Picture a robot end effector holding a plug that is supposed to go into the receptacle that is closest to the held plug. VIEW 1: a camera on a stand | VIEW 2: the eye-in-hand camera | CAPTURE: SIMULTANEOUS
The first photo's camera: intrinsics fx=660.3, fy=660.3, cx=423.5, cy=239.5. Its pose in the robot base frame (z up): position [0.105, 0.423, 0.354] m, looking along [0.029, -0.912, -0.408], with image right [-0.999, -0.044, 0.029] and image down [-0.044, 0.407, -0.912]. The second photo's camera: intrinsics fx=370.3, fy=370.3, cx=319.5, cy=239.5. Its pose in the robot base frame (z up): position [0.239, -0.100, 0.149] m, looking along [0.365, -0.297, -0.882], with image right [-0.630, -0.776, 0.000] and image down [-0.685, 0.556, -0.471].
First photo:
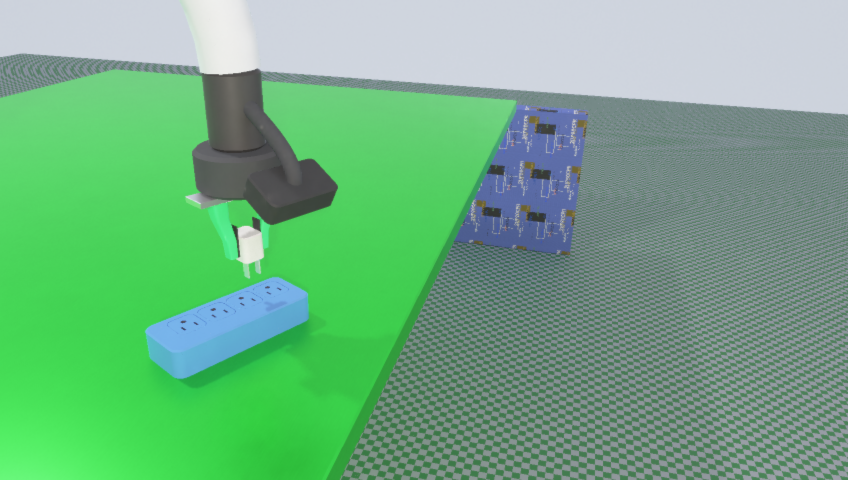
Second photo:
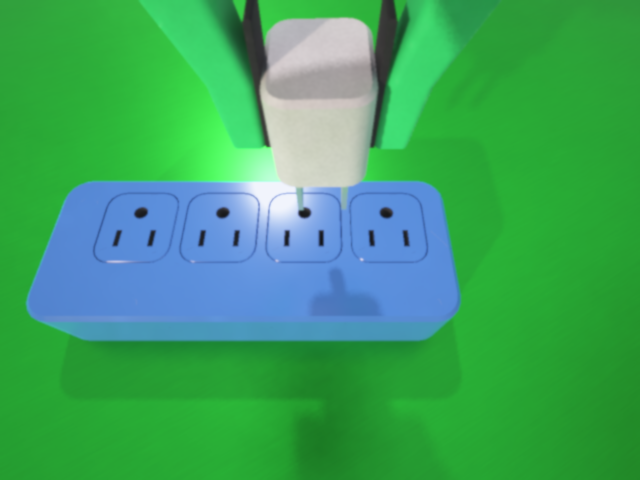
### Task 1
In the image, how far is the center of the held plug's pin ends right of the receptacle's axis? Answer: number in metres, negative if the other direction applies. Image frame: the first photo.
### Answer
0.0070

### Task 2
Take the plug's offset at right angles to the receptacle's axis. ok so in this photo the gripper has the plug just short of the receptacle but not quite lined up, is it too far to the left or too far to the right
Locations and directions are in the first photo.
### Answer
too far to the right

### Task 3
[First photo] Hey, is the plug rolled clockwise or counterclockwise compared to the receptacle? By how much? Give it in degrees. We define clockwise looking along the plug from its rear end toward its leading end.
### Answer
0°

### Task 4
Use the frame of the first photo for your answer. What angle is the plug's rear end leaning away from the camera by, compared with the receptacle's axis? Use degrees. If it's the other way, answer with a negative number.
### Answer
-1

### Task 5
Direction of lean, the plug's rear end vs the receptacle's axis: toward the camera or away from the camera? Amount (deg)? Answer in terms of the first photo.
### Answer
Toward, 1°

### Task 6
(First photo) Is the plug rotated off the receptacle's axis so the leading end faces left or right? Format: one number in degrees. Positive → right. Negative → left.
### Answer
1
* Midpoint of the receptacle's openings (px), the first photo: (244, 300)
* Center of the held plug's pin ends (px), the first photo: (249, 273)
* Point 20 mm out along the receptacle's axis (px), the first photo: (243, 282)
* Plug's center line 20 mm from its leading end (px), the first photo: (247, 255)
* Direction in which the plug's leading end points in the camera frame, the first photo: [-0.01, 0.91, 0.42]
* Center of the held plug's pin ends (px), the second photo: (322, 187)
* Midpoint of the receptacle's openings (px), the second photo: (304, 226)
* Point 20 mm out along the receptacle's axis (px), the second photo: (302, 195)
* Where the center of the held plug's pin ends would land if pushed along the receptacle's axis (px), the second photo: (321, 232)
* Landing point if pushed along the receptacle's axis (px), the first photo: (252, 298)
